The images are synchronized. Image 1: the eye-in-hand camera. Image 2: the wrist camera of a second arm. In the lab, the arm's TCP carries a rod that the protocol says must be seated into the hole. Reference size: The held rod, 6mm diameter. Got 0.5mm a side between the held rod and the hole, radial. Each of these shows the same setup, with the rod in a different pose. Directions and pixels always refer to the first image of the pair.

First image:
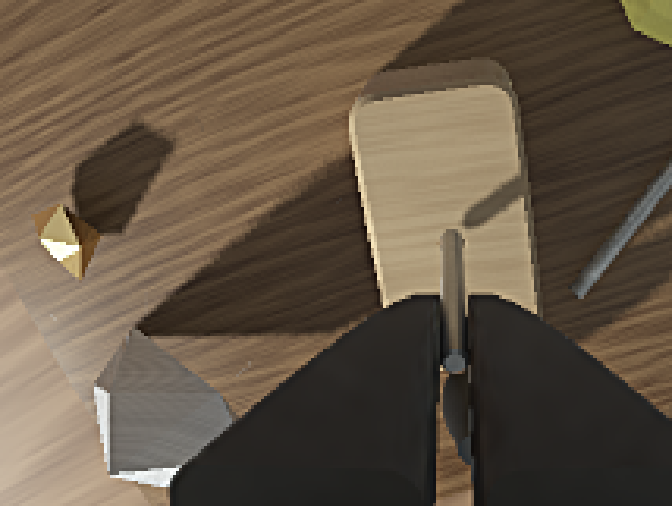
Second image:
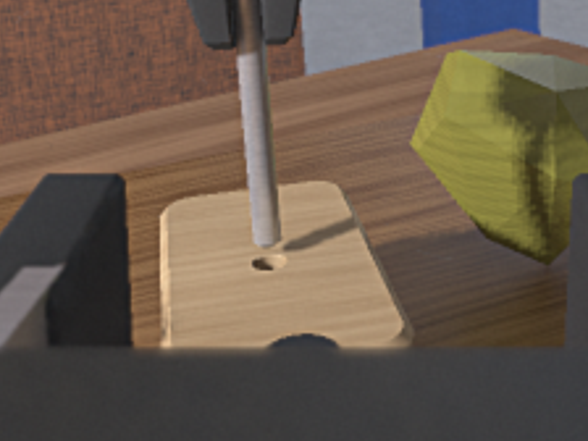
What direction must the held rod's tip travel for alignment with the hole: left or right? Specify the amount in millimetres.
Right, 0.1 mm
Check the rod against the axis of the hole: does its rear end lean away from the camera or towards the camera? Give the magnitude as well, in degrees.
Away, 1.7°

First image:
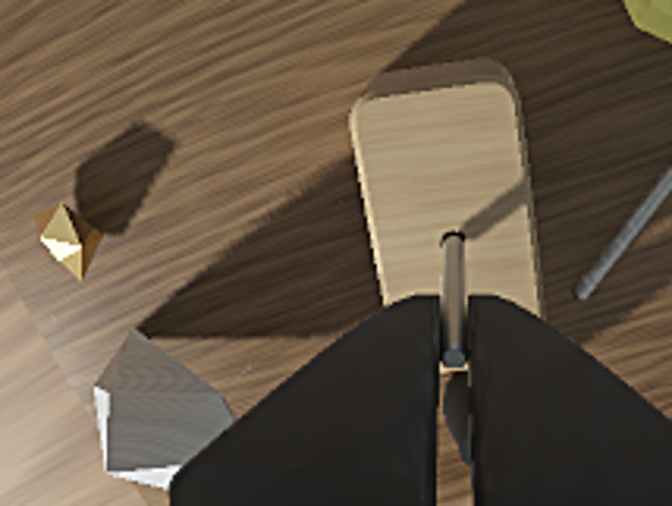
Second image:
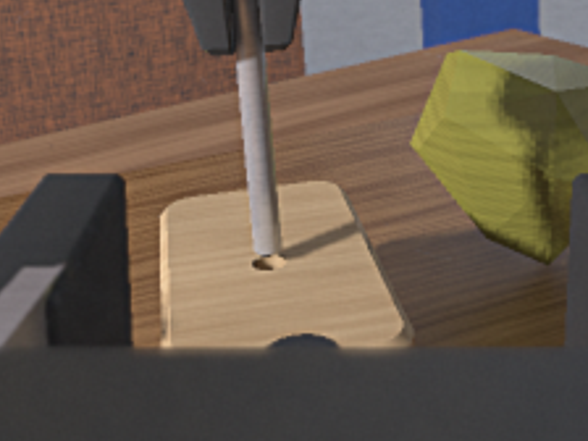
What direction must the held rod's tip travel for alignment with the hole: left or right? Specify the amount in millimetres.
0.0 mm
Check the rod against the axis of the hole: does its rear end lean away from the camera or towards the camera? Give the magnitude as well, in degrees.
0.0°
